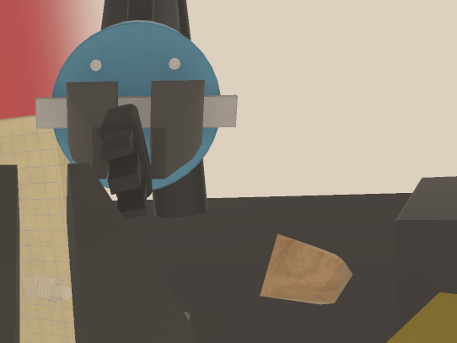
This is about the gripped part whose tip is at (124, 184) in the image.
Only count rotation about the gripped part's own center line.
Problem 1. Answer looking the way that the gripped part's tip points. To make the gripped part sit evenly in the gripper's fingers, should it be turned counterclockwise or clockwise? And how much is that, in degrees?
14° counterclockwise

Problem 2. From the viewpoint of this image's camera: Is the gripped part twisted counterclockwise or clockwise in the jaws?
Counterclockwise

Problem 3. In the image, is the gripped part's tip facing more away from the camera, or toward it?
Toward
